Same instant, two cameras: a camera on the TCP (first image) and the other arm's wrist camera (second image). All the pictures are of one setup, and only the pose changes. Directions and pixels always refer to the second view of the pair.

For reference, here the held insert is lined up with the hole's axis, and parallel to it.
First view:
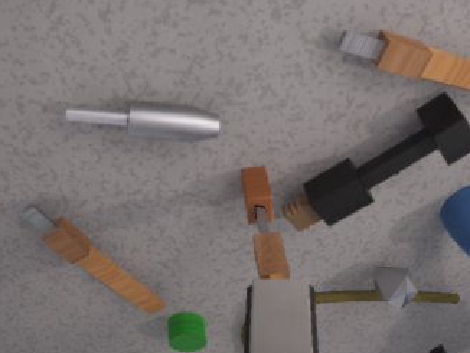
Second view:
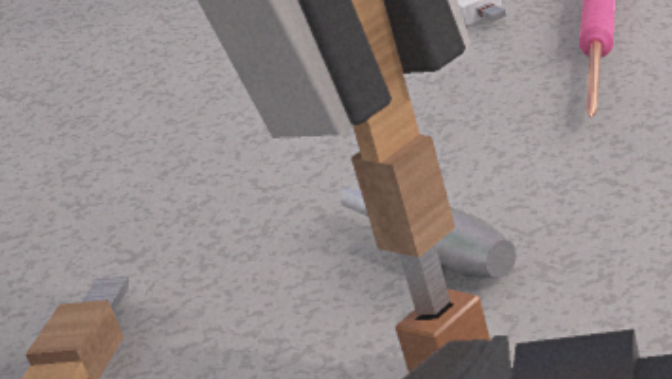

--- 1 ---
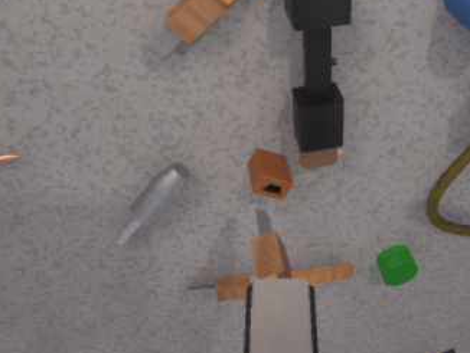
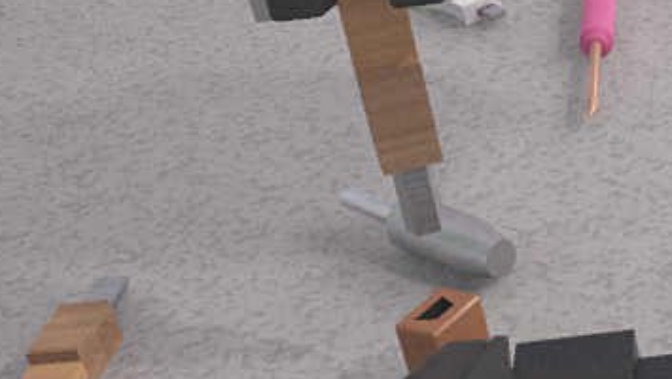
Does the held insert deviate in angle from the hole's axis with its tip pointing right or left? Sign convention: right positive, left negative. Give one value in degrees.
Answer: -1
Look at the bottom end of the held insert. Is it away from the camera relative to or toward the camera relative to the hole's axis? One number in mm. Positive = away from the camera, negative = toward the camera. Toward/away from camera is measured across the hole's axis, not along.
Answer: 5
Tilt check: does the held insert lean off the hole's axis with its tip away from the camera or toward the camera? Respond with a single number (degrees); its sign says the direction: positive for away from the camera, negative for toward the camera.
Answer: -1
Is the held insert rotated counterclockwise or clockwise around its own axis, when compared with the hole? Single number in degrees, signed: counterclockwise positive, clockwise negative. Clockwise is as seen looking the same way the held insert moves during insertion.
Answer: -42
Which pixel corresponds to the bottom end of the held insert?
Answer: (427, 230)
